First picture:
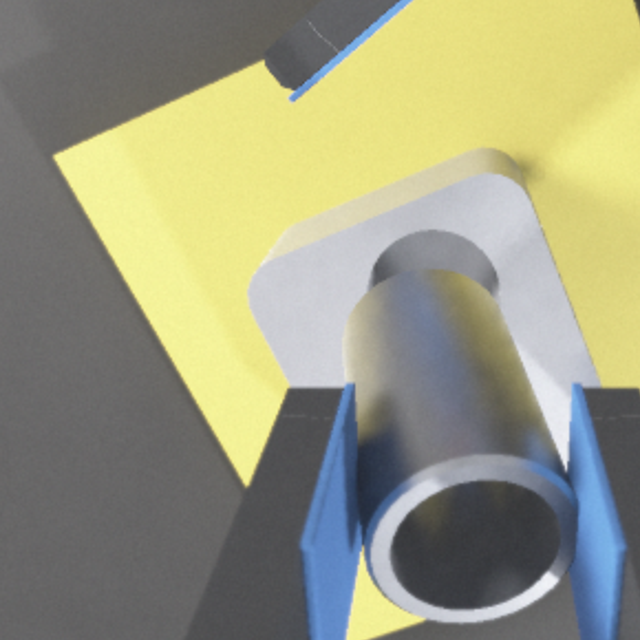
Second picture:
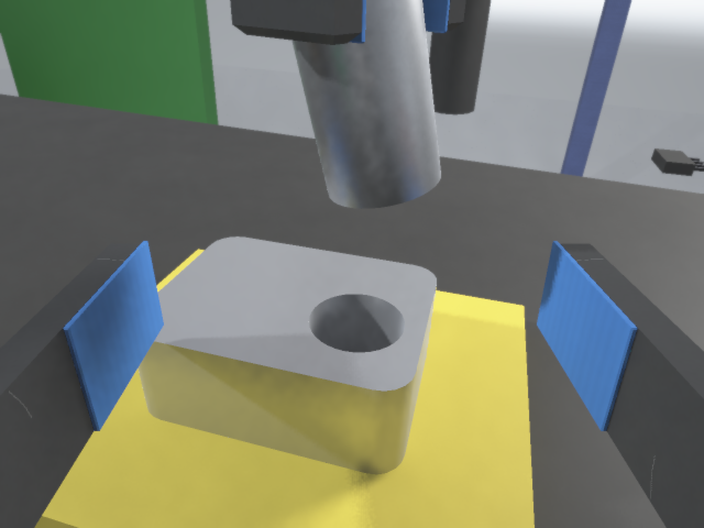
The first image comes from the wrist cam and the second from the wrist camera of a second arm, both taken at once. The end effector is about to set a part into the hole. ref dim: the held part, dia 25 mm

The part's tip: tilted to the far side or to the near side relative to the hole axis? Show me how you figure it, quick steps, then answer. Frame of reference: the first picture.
Tip at (425, 344)
30 mm back along its center line: (455, 464)
If it were straight, that would be at (416, 431)
The difference has a component of 31.7 px to the far side
At about 7.21 px/mm, that's 31.7 / 7.21 = 4.4 mm
Its back end leans asin(4.4 / 30) = 8° that way, so its tip points to the near side
So: Near side
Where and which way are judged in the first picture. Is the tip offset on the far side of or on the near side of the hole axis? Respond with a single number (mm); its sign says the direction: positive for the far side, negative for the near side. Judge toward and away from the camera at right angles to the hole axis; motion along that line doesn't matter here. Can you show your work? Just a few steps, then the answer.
The first picture: tip at (425, 344), hole at (433, 295)
The second picture: tip at (383, 182), hole at (356, 320)
Let g be the gap along the axis, d the offset away from the first picture's camera, and s the offset to the right in the first picture
s ≈ -0.6 mm
In the first picture it looks 7.4 mm out along the axis: 0.31 g + 0.95 d + 0.01 s = 7.4
In the second picture it looks 30.6 mm out along the axis: 0.8 g + 0.4 d - 0.45 s = 30.6
Solving: g = 40.6 mm, d = -5.5 mm
So: -5.5
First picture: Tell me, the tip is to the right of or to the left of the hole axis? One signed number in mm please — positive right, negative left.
-0.6
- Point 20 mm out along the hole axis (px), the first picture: (430, 331)
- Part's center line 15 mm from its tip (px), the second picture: (372, 115)
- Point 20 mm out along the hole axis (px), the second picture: (360, 255)
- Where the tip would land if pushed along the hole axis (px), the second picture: (373, 328)
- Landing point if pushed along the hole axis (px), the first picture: (433, 268)
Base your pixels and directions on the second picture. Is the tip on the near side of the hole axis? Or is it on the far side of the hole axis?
Near side
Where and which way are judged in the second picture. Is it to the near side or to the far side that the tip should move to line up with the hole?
Far side
